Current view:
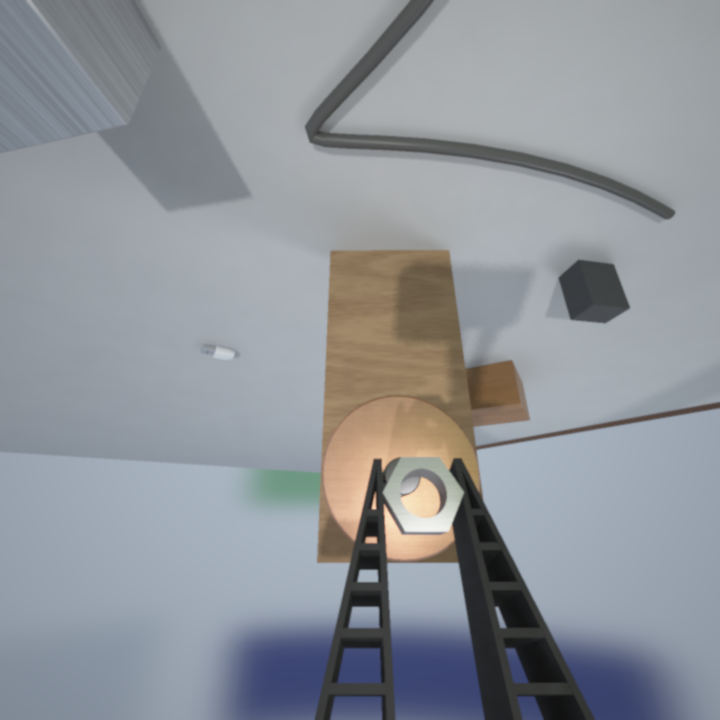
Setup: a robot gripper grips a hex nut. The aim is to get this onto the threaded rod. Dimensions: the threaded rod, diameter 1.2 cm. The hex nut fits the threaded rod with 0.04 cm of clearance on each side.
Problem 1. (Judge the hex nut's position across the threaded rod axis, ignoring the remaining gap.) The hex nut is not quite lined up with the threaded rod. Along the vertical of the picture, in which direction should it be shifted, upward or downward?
Upward
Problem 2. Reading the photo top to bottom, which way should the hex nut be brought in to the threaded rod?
Toward the top
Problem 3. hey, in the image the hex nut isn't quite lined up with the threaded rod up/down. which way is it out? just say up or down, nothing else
down
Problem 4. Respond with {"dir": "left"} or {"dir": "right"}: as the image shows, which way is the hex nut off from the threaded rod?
{"dir": "right"}
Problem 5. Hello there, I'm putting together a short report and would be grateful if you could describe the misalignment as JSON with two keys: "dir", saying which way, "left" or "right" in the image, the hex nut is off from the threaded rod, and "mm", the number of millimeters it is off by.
{"dir": "right", "mm": 4}
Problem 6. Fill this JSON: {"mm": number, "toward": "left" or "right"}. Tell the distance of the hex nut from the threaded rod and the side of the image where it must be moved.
{"mm": 4, "toward": "left"}
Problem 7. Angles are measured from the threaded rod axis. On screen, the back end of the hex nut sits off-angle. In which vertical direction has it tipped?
Up
